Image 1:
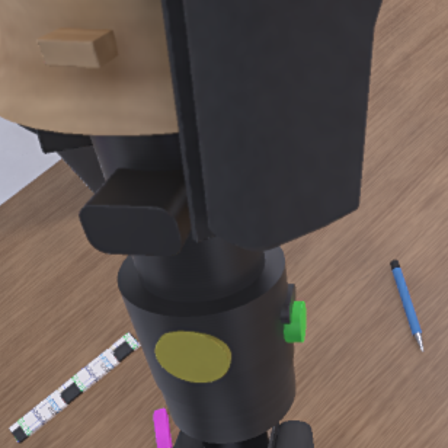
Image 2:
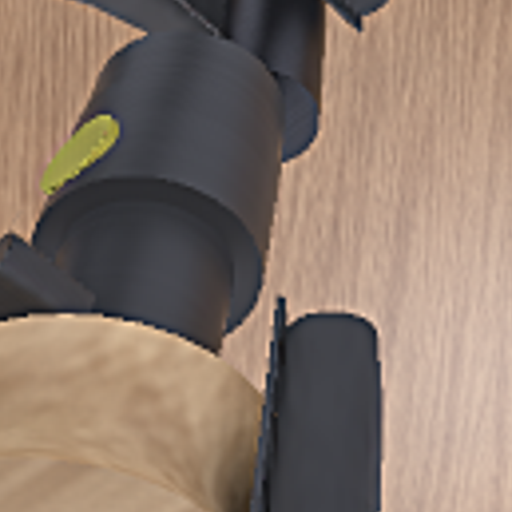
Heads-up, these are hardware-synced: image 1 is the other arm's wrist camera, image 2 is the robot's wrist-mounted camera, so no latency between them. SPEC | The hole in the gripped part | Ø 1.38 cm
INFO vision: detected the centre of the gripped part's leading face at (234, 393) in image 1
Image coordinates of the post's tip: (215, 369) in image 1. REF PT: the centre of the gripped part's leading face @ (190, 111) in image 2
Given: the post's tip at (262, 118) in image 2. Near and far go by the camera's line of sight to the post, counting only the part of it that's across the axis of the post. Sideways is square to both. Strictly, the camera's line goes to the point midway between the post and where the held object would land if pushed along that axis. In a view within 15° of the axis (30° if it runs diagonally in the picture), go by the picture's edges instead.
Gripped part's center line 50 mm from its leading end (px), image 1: (158, 73)
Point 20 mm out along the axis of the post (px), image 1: (187, 278)
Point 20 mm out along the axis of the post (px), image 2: (247, 231)
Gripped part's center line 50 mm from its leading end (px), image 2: (93, 465)
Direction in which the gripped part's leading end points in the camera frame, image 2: [-0.02, -0.55, 0.83]
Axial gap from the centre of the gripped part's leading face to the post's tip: 0.6 mm
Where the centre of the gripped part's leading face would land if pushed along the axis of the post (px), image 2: (191, 108)
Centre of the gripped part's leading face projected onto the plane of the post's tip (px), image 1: (234, 395)
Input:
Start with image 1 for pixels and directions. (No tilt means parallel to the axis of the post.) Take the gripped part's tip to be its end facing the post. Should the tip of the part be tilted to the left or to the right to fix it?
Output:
The tip should be tilted to the right.
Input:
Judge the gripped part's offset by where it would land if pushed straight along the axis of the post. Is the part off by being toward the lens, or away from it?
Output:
Toward the lens, 7.5 mm.
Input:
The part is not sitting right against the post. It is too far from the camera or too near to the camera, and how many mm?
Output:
Too near to the camera, by 7.5 mm.
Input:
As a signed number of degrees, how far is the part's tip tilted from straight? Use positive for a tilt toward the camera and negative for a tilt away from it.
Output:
-2°
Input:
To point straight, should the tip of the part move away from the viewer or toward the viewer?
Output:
toward
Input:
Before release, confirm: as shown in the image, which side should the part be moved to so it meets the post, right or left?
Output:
Left
